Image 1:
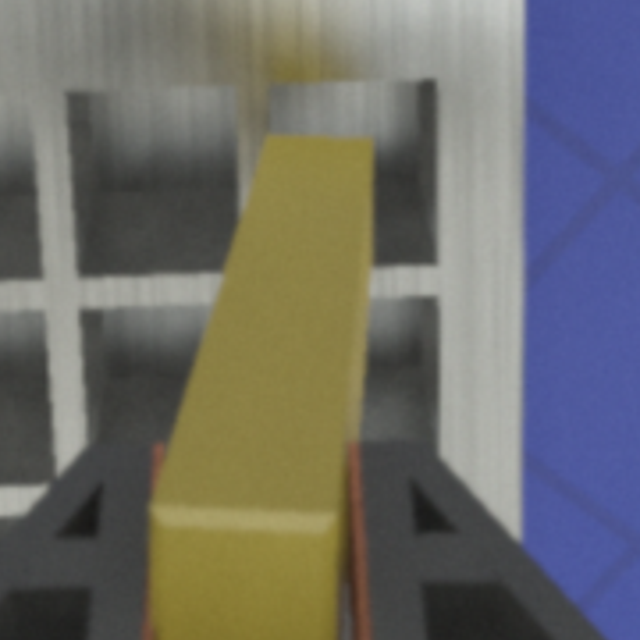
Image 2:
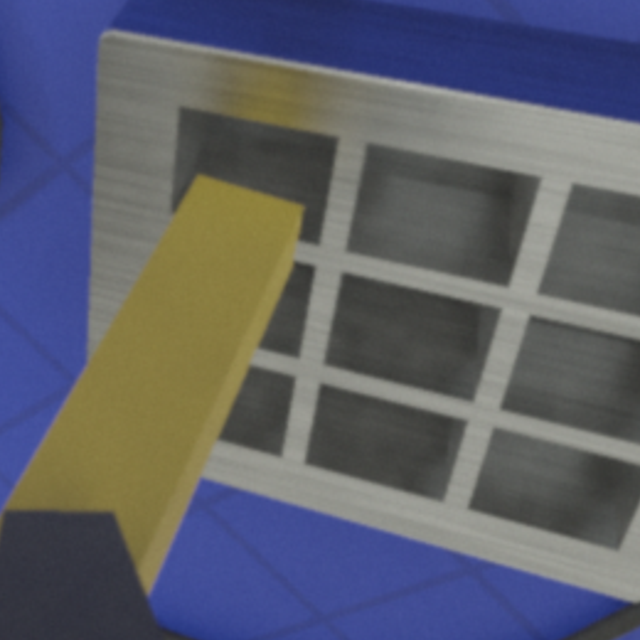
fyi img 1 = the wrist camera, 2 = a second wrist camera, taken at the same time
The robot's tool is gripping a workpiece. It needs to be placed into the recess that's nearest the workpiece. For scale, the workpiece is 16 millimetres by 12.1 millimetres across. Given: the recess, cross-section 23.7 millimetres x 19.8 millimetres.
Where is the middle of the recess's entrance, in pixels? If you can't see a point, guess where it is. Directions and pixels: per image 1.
(355, 176)

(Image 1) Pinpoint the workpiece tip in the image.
(319, 200)

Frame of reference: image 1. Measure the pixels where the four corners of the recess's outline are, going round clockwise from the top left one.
(267, 84), (438, 78), (439, 265), (274, 271)

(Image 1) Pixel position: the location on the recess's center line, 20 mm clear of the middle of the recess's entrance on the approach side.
(367, 257)

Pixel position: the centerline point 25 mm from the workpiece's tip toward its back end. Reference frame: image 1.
(304, 288)

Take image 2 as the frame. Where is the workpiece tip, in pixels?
(247, 217)

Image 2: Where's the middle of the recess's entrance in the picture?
(250, 176)

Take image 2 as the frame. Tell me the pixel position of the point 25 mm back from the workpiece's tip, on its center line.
(188, 332)

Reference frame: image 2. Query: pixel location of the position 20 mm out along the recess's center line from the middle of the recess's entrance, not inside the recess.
(220, 254)

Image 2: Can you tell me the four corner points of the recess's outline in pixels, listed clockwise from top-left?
(179, 105), (339, 136), (320, 246), (170, 212)

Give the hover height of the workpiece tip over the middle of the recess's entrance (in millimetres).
4.3

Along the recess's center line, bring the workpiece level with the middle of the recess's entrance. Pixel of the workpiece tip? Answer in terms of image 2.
(253, 201)

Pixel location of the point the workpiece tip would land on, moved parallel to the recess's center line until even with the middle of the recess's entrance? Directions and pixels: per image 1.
(318, 184)

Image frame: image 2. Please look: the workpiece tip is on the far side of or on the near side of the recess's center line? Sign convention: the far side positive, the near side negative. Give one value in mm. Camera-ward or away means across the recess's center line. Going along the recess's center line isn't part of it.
4.1

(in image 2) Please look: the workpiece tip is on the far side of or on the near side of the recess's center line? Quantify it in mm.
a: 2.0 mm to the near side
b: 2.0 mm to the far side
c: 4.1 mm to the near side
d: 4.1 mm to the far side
d

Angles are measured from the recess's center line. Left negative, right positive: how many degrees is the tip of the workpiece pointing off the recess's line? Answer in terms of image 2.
4°

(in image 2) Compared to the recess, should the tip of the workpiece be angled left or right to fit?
Left.

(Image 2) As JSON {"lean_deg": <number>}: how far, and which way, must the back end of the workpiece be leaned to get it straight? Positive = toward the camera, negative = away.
{"lean_deg": 7}

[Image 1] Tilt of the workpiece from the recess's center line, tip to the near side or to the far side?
far side

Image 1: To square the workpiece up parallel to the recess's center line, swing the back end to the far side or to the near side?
far side

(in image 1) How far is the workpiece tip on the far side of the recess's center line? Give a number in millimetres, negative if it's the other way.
0.5
